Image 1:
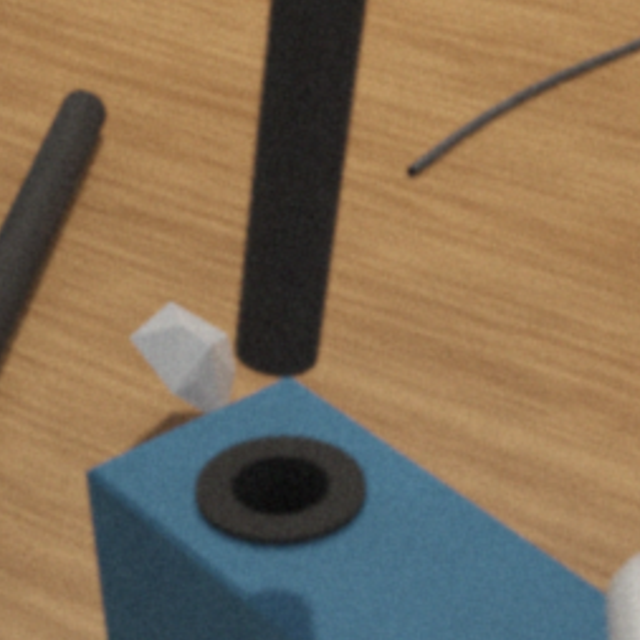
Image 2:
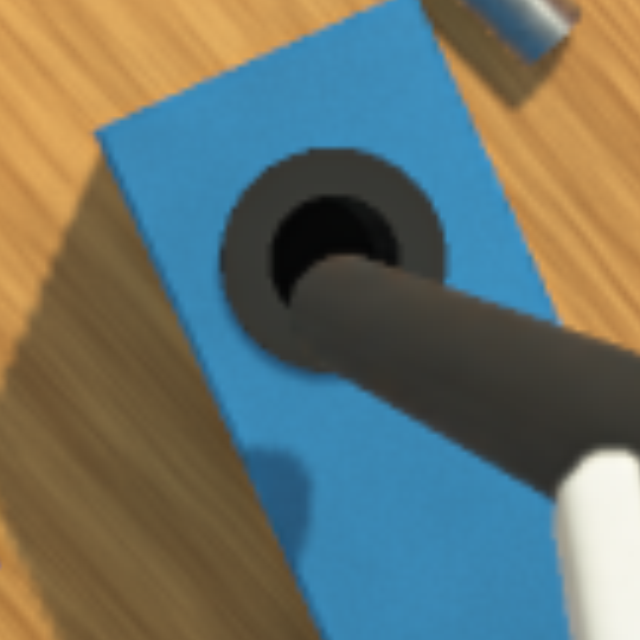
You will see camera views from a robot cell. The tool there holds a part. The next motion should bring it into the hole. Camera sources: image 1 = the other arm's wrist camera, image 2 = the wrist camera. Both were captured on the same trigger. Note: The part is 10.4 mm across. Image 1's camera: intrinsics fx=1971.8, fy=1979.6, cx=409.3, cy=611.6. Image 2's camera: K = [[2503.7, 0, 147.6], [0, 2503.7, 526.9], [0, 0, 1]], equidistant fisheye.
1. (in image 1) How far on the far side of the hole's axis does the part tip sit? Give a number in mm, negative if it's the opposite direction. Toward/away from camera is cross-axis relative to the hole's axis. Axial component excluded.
-4.3
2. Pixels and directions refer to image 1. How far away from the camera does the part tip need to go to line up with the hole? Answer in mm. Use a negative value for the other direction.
+4.3
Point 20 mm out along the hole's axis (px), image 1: (274, 355)
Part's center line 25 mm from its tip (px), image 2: (411, 342)
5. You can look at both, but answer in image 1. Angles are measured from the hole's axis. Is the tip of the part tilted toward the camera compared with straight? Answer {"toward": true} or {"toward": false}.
{"toward": false}
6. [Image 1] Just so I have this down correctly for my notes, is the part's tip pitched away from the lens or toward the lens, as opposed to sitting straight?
Away
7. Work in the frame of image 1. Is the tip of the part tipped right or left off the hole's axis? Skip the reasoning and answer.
Left
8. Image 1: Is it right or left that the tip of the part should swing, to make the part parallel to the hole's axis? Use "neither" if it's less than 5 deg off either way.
Right
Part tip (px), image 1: (276, 352)
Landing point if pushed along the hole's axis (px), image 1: (283, 505)
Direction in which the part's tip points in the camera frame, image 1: [-0.14, 0.74, 0.66]
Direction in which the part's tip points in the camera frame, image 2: [-0.13, -0.18, 0.98]
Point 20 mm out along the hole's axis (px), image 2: (351, 264)
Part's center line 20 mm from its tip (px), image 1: (293, 207)
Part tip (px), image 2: (346, 313)
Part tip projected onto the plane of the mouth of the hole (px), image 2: (327, 303)
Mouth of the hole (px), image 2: (334, 260)
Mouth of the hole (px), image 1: (280, 485)
